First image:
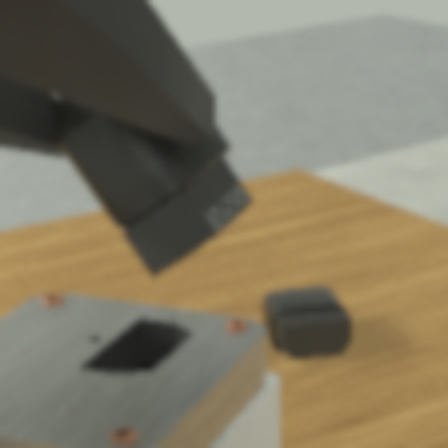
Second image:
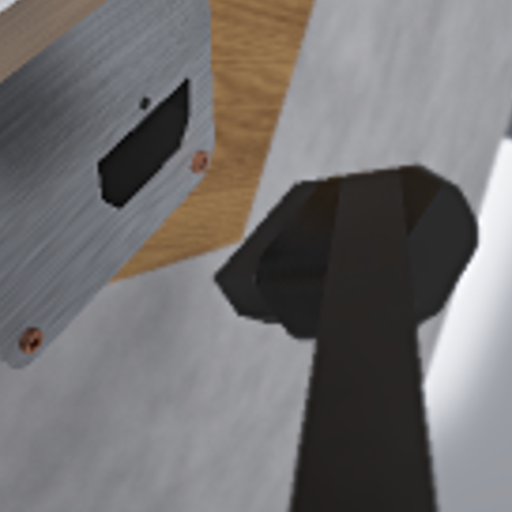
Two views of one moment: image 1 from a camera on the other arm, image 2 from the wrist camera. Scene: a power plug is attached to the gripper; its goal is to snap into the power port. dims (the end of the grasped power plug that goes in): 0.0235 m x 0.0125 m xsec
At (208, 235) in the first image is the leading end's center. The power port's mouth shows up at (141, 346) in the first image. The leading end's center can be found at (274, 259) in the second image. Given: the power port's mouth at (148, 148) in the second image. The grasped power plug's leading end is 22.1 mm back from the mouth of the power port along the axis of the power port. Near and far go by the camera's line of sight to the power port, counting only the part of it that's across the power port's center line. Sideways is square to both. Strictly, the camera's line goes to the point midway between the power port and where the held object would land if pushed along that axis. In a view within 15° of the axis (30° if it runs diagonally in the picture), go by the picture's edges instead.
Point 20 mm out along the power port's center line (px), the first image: (135, 239)
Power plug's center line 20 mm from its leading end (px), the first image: (139, 134)
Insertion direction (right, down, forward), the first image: [0.02, 0.90, 0.43]
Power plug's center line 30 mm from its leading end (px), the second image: (430, 249)
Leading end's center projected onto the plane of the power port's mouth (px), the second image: (156, 206)
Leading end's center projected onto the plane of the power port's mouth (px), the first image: (212, 356)
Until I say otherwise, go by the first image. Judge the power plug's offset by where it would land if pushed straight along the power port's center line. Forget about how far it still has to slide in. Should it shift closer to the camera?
No
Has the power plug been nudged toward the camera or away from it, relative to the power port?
Toward it
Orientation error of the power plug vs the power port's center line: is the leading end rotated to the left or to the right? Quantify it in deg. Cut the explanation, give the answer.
Right, 32 deg
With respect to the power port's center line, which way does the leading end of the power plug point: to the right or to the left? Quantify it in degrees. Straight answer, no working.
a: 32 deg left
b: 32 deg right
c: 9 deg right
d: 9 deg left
b
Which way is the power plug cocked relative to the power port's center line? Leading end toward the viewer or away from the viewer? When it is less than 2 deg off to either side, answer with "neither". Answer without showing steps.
Toward
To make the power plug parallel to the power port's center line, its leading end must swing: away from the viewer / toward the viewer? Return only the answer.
Away
